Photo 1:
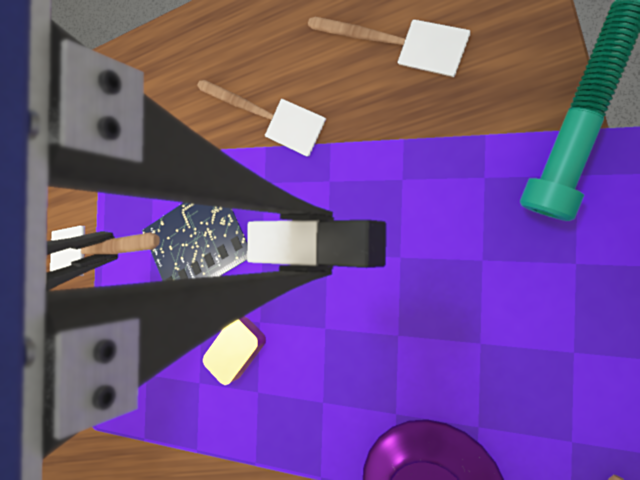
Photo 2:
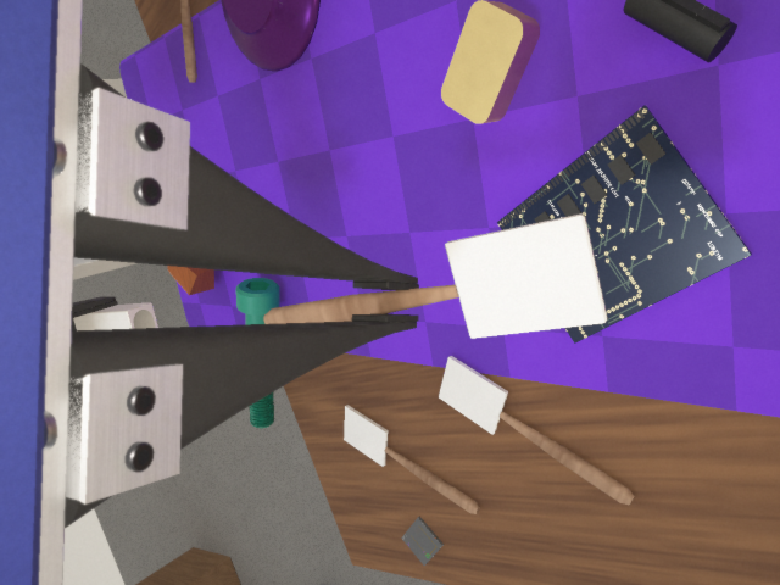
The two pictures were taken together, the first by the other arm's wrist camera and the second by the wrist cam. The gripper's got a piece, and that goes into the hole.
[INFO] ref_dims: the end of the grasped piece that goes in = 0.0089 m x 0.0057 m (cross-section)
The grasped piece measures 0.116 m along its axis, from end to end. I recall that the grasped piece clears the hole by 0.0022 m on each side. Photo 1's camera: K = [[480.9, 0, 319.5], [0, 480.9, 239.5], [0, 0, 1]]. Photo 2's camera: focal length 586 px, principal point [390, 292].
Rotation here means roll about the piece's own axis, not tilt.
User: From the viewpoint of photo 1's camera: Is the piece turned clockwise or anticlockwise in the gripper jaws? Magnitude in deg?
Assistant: 20.5° clockwise
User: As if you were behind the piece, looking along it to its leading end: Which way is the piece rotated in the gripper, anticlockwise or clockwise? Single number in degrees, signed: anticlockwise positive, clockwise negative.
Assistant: 20.5
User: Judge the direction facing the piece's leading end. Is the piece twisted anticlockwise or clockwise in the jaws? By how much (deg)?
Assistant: 20.5° clockwise
